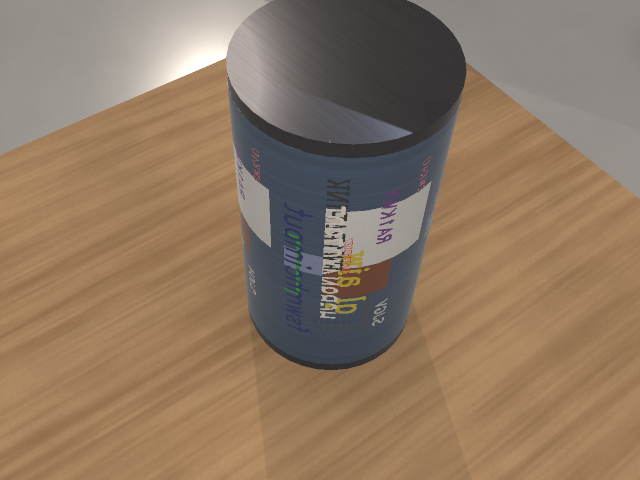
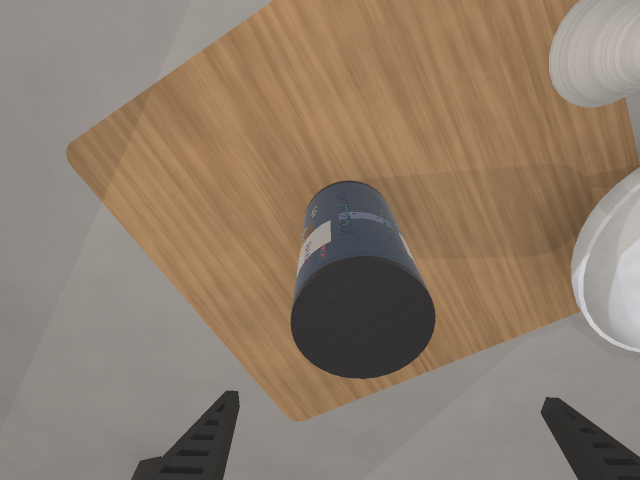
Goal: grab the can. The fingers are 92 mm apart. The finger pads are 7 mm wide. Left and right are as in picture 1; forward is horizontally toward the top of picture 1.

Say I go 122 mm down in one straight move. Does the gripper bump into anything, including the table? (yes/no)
yes
